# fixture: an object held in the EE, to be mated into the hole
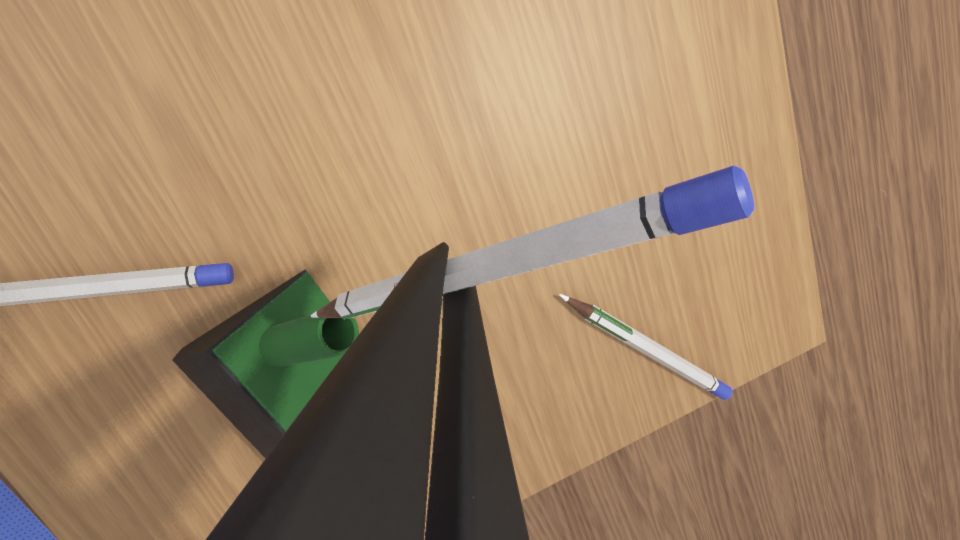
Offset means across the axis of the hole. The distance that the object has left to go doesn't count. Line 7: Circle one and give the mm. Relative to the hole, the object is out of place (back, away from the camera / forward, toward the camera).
Forward, toward the camera, 11.1 mm

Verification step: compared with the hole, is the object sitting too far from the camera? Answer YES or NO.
NO

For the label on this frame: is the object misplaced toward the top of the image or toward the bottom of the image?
Top
